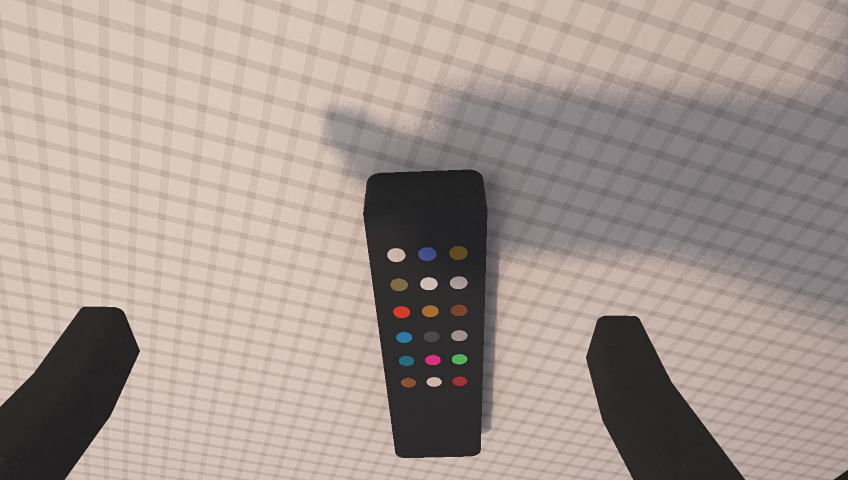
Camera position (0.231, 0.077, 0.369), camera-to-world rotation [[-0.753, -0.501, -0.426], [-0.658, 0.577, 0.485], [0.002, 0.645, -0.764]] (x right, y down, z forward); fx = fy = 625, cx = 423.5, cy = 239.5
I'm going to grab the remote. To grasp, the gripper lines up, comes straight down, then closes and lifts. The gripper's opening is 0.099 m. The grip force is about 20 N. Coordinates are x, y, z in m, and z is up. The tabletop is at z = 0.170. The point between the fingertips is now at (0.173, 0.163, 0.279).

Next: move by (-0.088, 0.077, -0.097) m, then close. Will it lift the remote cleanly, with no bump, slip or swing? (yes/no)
yes

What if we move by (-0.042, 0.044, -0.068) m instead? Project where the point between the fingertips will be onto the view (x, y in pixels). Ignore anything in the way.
(395, 303)

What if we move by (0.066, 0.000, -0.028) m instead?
(119, 93)

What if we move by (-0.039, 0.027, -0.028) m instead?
(419, 365)

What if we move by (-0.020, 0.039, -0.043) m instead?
(349, 321)

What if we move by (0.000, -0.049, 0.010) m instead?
(538, 233)

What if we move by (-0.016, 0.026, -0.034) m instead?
(358, 315)

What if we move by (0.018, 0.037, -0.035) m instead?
(238, 276)

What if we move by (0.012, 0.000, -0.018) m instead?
(326, 253)
